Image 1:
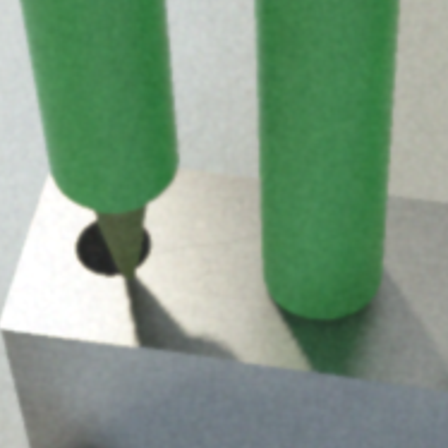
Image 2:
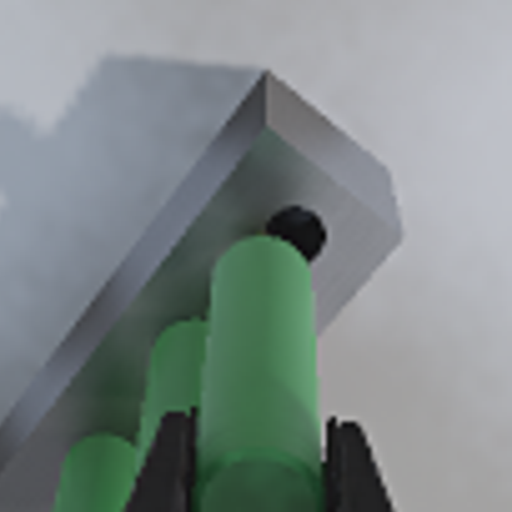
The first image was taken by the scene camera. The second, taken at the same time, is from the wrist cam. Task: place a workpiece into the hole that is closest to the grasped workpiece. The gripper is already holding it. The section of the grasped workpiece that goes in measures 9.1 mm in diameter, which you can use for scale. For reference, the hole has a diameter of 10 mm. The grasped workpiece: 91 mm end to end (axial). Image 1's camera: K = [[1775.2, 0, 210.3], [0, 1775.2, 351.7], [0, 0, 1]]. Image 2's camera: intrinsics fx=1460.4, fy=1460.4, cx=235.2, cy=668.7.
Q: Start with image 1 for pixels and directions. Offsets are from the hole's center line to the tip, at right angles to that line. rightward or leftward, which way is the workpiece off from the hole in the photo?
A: rightward
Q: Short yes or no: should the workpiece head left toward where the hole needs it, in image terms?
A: Yes
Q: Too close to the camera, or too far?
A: Too close.
